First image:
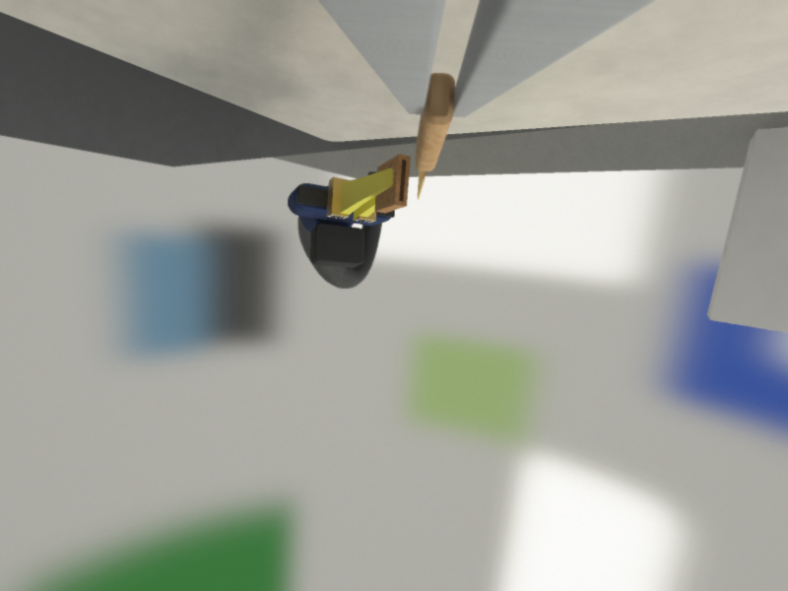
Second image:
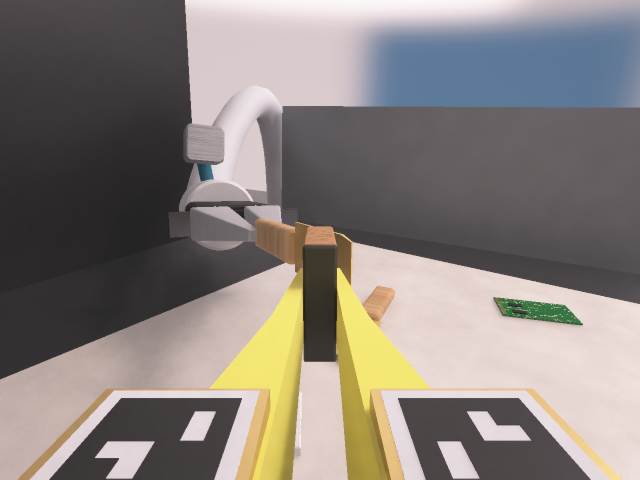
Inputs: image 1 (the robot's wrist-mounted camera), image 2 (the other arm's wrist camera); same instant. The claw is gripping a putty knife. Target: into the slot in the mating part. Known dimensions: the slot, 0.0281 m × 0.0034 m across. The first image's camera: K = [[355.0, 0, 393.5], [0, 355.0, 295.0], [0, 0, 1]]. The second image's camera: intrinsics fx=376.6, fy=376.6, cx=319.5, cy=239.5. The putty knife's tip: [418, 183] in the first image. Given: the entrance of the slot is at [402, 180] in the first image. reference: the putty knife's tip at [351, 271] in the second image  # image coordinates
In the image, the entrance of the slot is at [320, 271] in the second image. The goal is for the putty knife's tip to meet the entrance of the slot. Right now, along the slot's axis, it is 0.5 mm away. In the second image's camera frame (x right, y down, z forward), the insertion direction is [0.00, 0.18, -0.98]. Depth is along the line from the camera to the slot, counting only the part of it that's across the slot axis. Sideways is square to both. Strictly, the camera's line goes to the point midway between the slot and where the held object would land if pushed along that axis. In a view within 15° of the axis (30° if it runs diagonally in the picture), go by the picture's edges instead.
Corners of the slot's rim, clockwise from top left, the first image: [402, 159], [406, 160], [403, 201], [399, 200]
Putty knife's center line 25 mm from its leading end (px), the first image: [421, 172]
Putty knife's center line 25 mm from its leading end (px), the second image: [323, 258]
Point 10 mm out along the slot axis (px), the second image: [320, 265]
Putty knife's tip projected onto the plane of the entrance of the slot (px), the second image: [351, 271]
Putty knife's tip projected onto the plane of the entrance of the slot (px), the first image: [418, 183]
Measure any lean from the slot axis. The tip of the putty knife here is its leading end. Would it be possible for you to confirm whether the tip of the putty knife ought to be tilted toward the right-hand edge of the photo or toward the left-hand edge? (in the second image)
It ought to be tilted toward the left-hand edge.
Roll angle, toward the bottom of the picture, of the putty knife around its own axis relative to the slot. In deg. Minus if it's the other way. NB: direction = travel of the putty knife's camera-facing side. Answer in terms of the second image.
-1
